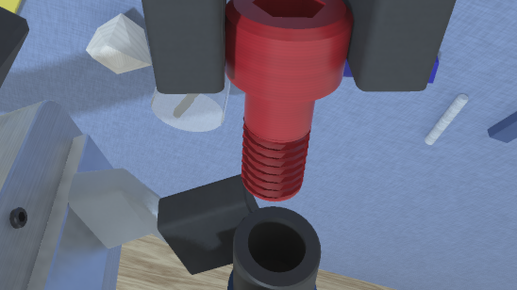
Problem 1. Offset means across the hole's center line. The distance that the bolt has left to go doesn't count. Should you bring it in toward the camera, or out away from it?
In toward the camera
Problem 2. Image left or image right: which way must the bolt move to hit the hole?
Image right
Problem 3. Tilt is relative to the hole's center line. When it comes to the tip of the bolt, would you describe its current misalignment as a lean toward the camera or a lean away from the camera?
Toward
